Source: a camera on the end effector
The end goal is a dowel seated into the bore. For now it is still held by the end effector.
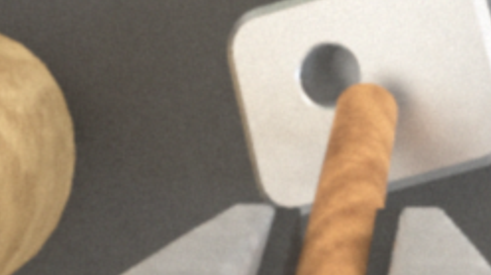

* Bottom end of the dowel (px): (366, 110)
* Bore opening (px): (328, 75)
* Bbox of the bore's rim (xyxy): [298, 44, 358, 107]
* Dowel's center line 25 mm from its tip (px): (336, 264)
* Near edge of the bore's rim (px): (356, 66)
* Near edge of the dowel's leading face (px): (395, 101)
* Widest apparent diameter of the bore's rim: 64 px
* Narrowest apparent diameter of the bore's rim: 59 px
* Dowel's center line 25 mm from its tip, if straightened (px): (288, 141)
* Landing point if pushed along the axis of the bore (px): (376, 107)

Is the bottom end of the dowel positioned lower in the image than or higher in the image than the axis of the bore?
Lower

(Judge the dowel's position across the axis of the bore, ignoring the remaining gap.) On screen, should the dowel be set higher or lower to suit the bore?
higher

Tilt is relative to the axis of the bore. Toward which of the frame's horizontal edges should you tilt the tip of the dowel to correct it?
Toward the bottom edge

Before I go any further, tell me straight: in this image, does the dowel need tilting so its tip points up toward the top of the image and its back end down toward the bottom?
No

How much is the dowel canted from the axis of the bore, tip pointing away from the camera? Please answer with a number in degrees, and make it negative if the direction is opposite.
+1

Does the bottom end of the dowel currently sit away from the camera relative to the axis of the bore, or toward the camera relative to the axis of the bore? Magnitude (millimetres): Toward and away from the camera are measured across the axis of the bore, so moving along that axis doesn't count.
Toward, 4.1 mm
